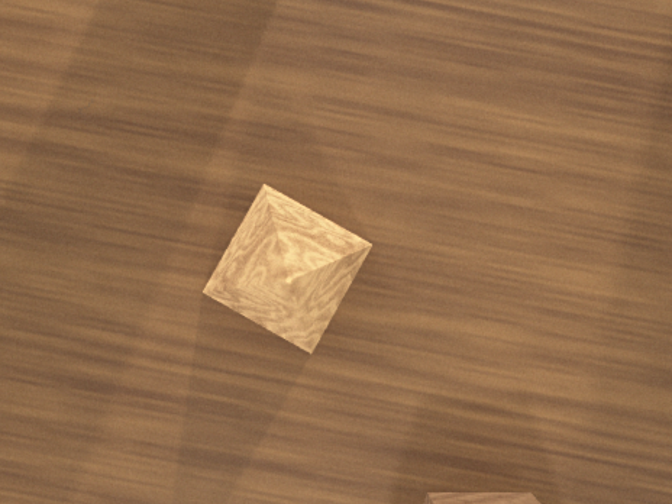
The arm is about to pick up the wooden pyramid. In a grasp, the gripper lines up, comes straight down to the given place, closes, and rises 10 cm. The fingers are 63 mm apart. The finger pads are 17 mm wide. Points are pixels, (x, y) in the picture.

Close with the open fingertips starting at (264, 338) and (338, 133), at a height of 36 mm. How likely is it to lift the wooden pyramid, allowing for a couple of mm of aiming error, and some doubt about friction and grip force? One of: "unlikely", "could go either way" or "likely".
likely
